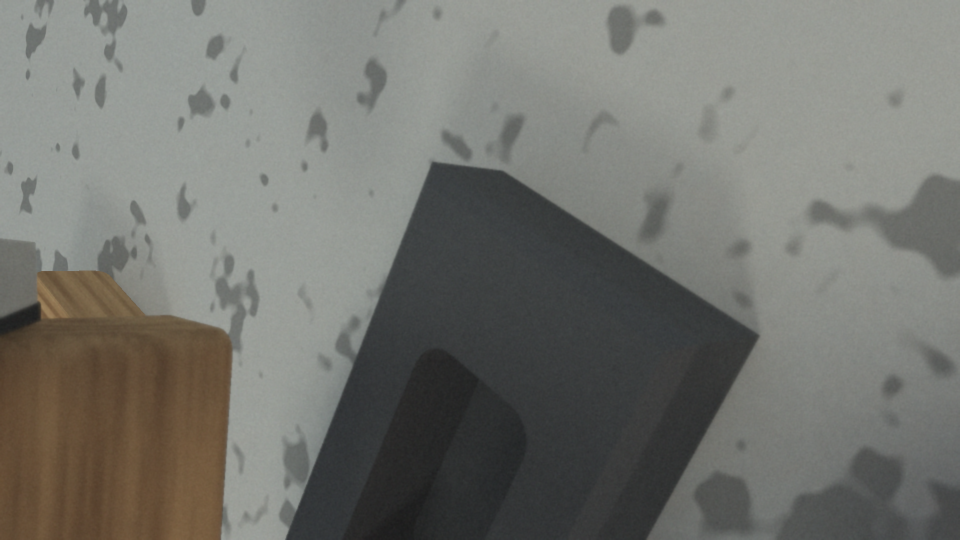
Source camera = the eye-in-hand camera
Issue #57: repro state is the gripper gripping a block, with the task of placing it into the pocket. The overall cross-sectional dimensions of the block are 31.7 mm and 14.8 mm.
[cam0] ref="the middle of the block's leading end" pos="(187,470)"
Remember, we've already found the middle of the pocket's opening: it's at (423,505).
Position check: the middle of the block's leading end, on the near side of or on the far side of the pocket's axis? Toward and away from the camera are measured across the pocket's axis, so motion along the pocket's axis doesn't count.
far side

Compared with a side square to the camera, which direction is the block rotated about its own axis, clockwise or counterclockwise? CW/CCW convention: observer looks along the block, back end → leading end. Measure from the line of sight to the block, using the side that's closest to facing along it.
clockwise

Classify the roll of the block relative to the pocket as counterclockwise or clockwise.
counterclockwise

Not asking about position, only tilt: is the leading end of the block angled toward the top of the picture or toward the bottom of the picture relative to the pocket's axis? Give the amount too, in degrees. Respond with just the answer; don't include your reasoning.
down, 1.2°

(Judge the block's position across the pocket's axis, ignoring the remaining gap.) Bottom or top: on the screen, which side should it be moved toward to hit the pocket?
bottom

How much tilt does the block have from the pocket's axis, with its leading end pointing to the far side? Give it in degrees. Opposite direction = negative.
-1.2
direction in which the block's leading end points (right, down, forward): [0.67, 0.01, 0.74]
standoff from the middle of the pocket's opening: 22.7 mm
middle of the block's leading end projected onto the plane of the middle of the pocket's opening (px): (351,439)
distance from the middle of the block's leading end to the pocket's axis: 13.9 mm
